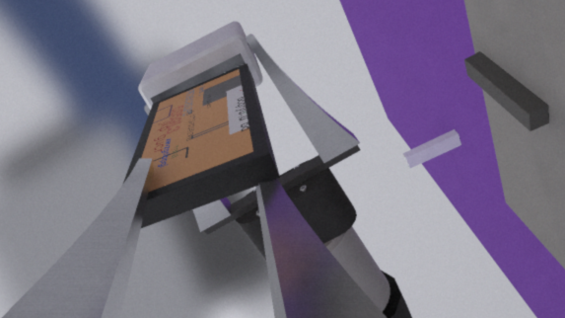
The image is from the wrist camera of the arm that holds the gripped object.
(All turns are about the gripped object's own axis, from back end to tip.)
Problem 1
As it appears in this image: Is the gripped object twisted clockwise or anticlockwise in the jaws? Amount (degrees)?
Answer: anticlockwise, 24°
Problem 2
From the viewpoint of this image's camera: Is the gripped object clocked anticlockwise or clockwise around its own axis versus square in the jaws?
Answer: anticlockwise
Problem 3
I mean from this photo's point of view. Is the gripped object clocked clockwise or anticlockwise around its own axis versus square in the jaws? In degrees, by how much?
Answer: anticlockwise, 24°
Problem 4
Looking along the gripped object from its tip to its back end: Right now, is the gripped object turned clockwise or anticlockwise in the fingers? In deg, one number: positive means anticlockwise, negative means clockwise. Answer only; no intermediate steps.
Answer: -24
